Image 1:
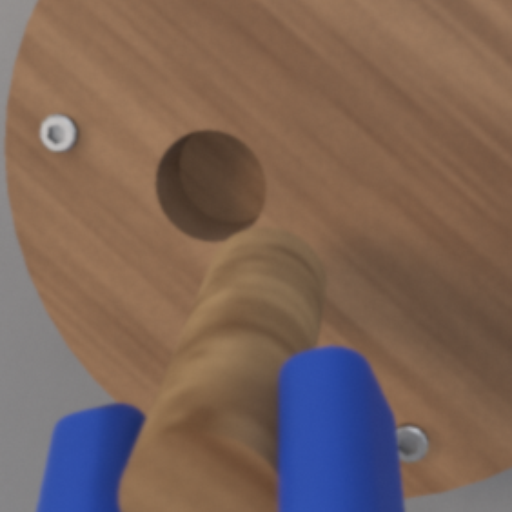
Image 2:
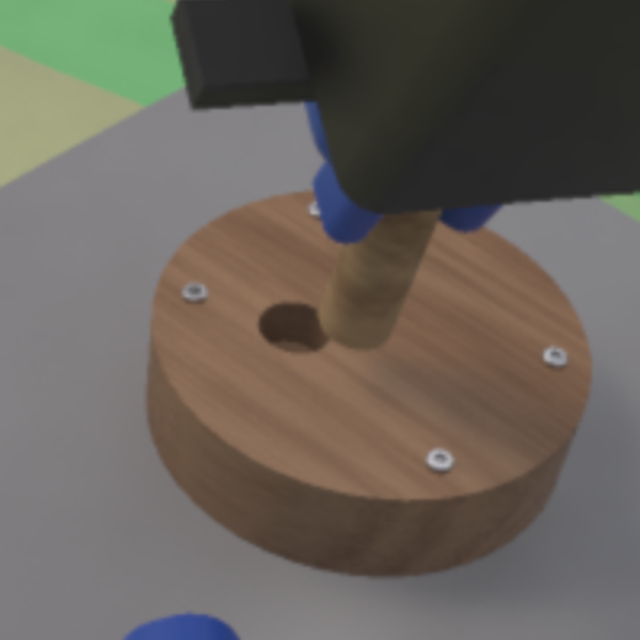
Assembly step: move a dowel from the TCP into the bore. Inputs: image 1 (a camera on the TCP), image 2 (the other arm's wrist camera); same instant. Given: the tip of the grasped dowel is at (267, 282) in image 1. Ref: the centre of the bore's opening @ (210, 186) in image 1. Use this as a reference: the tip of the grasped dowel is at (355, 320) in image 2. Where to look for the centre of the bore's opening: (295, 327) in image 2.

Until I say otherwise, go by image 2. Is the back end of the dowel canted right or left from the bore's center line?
Right

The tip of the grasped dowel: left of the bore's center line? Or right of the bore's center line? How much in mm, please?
10.7 mm right

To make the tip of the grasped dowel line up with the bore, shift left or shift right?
Left

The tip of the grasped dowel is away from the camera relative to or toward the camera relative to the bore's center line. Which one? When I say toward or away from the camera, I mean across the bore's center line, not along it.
Toward

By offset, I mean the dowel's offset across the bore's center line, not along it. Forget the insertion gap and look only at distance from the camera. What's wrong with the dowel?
Too close to the camera.

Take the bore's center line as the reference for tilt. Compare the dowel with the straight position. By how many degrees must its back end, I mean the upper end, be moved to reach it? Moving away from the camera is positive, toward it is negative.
+7.3°

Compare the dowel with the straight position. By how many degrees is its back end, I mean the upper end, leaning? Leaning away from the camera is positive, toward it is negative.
-7.3°
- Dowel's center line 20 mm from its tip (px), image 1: (242, 368)
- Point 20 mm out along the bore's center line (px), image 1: (161, 224)
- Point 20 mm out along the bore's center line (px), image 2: (309, 246)
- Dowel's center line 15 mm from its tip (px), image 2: (376, 266)
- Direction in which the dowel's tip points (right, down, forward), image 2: [-0.11, 0.57, 0.81]
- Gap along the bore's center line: 10.9 mm
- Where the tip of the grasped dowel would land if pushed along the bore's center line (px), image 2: (346, 363)
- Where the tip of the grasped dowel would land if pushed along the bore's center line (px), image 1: (285, 257)
